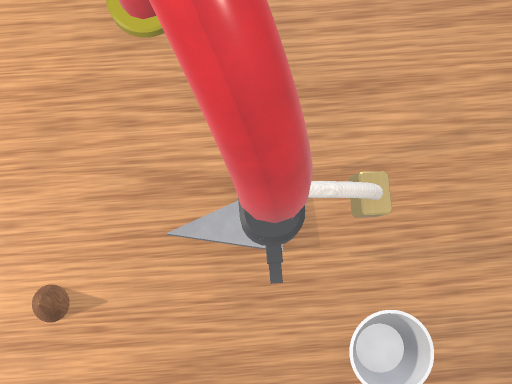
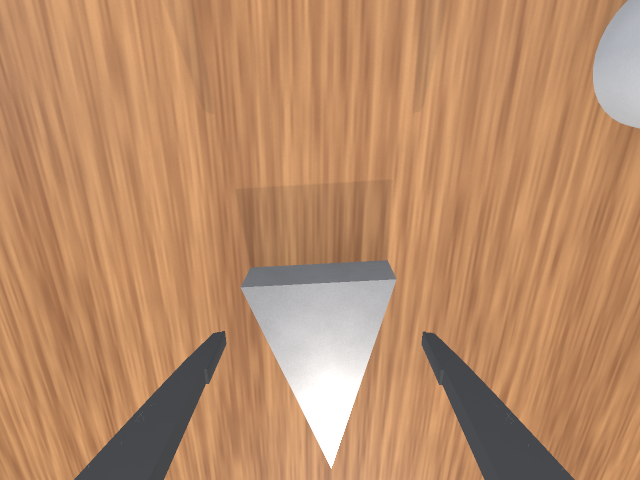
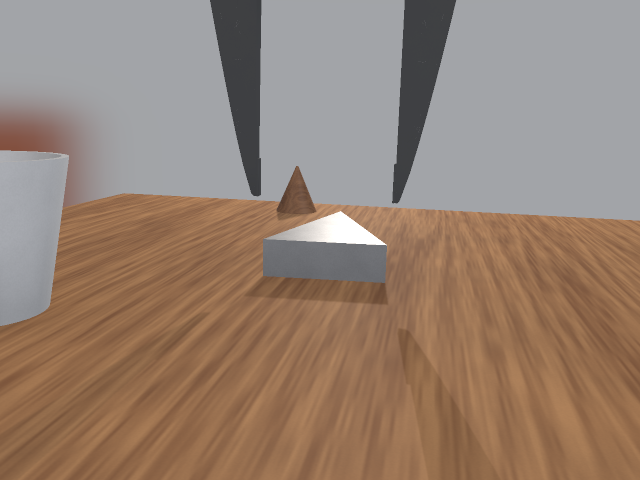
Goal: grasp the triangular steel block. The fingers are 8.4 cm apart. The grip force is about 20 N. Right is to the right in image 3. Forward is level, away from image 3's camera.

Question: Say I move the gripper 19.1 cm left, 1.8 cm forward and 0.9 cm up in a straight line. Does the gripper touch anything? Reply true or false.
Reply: false
